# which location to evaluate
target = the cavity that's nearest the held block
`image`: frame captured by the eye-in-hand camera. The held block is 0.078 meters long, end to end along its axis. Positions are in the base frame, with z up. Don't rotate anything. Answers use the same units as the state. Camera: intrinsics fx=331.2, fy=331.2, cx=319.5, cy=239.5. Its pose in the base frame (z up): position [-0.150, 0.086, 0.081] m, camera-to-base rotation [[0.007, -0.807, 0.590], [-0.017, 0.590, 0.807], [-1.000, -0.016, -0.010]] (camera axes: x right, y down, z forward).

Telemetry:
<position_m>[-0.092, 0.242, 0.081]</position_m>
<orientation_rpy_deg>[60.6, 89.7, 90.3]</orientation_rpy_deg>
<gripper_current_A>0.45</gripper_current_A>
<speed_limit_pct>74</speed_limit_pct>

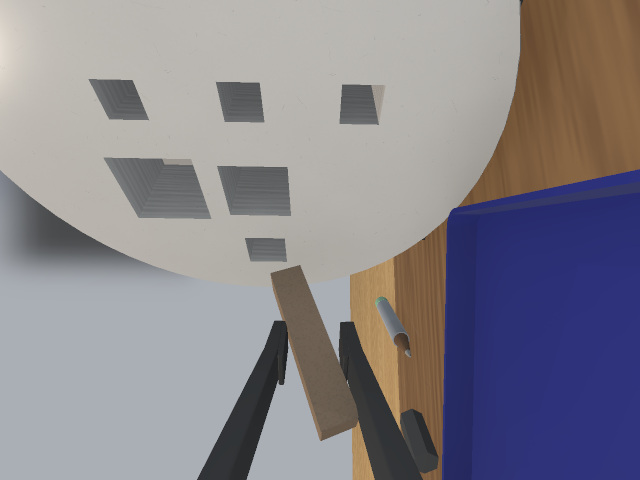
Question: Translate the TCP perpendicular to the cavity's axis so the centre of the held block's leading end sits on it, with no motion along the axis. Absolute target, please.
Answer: [-0.092, 0.237, 0.093]

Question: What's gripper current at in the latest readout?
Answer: 0.45 A

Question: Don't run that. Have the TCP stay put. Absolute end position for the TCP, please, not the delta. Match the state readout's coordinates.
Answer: [-0.092, 0.242, 0.081]
